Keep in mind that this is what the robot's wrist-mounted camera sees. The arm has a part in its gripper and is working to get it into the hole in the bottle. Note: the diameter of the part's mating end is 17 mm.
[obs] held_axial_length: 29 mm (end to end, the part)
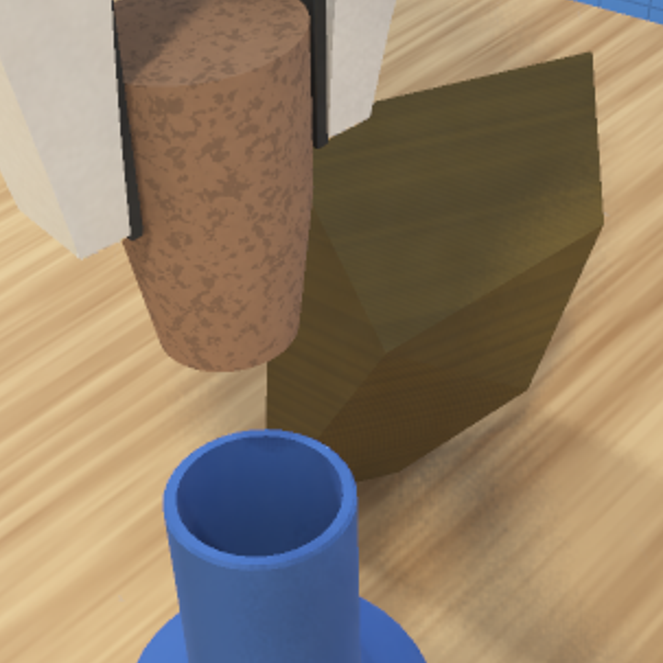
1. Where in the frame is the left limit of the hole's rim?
(176, 501)

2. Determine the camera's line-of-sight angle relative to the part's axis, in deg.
52°

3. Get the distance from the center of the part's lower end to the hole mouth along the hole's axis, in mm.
26 mm

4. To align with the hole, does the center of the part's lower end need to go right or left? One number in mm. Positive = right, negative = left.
+1

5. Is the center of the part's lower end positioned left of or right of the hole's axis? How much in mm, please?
left, 1 mm

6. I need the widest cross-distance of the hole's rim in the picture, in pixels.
167 px

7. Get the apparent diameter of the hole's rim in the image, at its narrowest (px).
120 px

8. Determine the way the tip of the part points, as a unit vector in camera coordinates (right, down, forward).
[0.12, 0.76, 0.64]

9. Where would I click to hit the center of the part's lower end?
(228, 326)

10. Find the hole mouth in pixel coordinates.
(258, 493)

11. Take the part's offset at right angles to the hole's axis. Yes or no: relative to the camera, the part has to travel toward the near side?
No

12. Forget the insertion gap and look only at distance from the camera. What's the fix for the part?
Move it away from the camera.

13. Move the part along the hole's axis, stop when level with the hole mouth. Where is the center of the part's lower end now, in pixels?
(248, 521)

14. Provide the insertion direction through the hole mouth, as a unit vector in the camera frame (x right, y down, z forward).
[0.10, 0.76, 0.65]

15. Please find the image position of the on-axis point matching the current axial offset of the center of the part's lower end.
(240, 299)
